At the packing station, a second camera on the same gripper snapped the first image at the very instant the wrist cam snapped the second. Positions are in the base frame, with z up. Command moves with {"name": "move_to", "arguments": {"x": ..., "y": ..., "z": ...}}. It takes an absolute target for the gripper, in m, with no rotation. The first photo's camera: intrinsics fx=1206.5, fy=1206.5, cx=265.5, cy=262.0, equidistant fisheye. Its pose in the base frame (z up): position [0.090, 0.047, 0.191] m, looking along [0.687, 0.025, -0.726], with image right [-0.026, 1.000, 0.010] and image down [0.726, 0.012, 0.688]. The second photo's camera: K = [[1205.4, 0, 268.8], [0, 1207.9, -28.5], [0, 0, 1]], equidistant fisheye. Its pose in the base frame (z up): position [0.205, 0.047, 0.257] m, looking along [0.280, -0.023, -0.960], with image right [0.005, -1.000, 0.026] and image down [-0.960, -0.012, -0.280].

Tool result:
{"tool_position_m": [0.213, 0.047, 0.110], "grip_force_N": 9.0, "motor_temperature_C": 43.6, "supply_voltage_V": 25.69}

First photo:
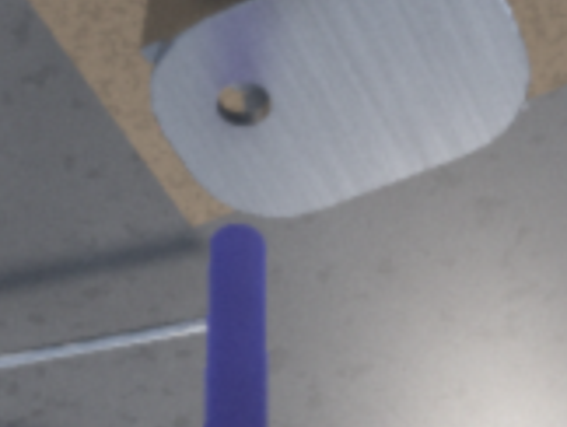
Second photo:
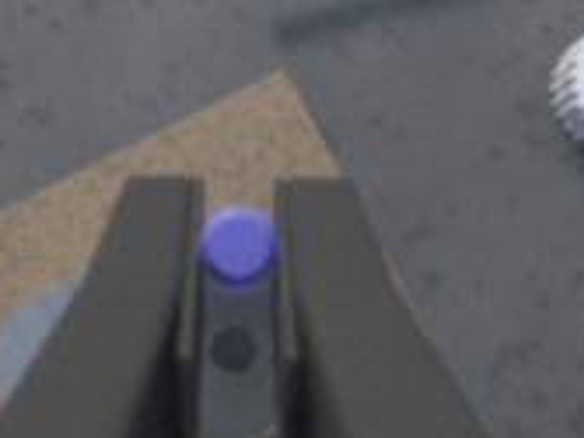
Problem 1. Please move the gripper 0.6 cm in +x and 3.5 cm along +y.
{"name": "move_to", "arguments": {"x": 0.219, "y": 0.082, "z": 0.110}}
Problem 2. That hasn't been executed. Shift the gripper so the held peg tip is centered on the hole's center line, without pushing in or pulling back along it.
{"name": "move_to", "arguments": {"x": 0.199, "y": 0.048, "z": 0.110}}
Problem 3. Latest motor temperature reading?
43.6 C
